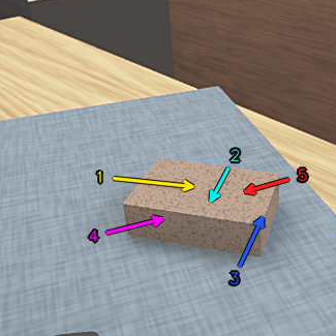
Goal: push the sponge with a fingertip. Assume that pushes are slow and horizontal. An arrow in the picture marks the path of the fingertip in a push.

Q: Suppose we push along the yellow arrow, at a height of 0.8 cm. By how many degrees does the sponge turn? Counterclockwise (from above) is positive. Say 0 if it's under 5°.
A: -24
